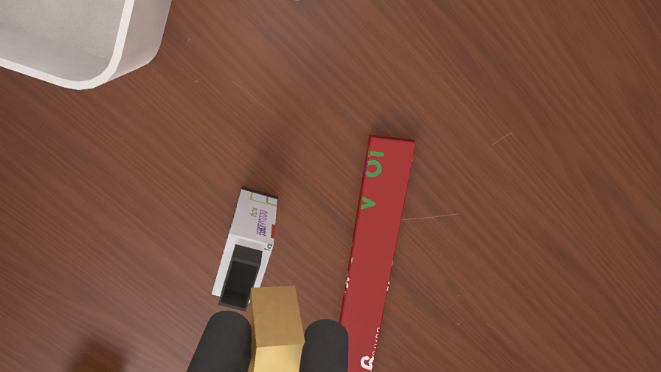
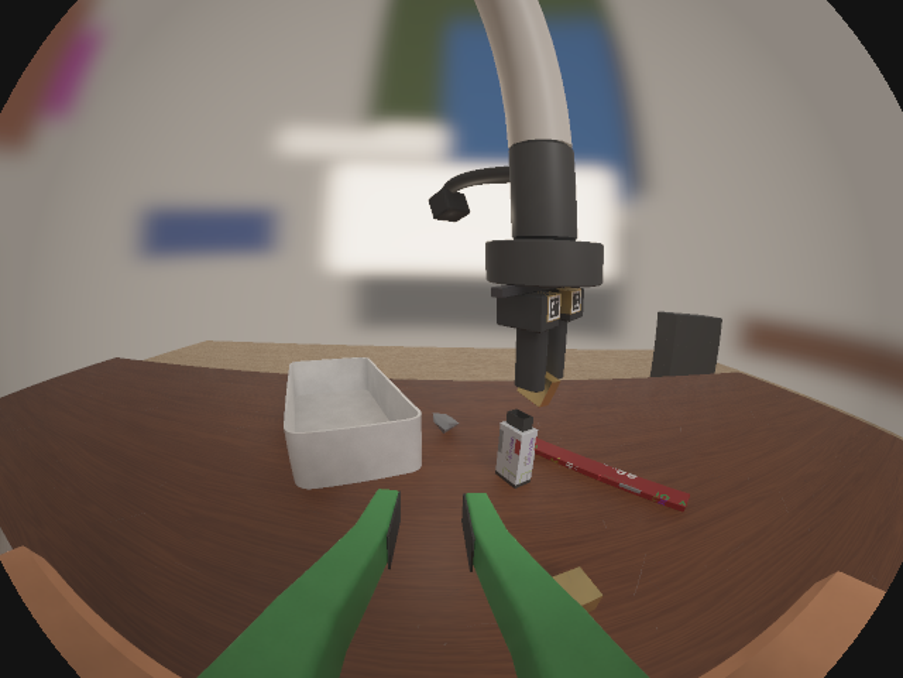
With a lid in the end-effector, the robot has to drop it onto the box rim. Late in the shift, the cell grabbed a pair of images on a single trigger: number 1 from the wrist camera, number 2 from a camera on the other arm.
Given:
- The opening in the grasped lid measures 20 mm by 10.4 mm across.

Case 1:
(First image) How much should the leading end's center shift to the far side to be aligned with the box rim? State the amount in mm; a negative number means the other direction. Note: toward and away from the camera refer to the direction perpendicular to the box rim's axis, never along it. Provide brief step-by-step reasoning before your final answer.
The first image: leading end at (269, 309), box rim at (239, 284)
The second image: leading end at (532, 398), box rim at (520, 414)
Let g be the gap along the axis, d the offset away from the first image's camera, and s the offset to the right in the first image
s ≈ 11.3 mm
In the first image it looks 6.4 mm out along the axis: 0.52 g + 0.85 d - 0.05 s = 6.4
In the second image it looks 13.0 mm out along the axis: 0.92 g - 0.24 d + 0.31 s = 13.0
Solving: g = 10.7 mm, d = 1.6 mm
Answer: -1.6

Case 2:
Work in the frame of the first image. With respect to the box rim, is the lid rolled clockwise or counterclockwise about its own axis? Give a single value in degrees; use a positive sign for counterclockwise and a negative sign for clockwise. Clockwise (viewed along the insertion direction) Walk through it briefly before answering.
Across its leading end, its midline runs from (248, 311) to (290, 308)
Matched to the box rim, that would run from (249, 308) to (289, 311)
So it's rolled about 12° counterclockwise
Answer: +12

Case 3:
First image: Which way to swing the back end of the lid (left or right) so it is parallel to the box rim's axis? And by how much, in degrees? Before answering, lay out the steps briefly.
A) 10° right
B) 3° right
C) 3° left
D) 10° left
Leading end at (269, 309)
20 mm back along its center line: (276, 363)
If it were straight, that would be at (266, 348)
The difference has a component of 12.3 px right
At about 3.37 px/mm, that's 12.3 / 3.37 = 3.6 mm
Its back end leans asin(3.6 / 20) = 10° that way, so its leading end points left
Answer: D

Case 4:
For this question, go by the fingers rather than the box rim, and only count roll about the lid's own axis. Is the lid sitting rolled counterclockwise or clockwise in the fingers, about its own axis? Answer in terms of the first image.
Clockwise

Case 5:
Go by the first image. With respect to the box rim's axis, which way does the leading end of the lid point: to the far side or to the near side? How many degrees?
Near side, 18°

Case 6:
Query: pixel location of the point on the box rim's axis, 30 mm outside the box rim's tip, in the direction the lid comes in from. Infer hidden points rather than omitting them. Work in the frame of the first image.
(228, 338)

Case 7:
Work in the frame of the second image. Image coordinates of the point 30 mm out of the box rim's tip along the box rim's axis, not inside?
(523, 376)

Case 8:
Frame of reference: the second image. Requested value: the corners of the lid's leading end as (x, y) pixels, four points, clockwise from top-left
(516, 390), (526, 389), (548, 405), (538, 407)

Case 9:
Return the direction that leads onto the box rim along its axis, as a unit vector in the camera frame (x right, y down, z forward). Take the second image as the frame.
[-0.03, 0.99, 0.16]

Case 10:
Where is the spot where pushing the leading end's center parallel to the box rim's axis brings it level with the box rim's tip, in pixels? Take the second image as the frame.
(530, 411)

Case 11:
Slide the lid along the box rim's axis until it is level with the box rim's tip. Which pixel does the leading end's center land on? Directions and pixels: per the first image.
(271, 292)

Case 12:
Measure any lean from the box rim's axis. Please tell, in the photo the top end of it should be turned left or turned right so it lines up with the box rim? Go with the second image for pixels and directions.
left
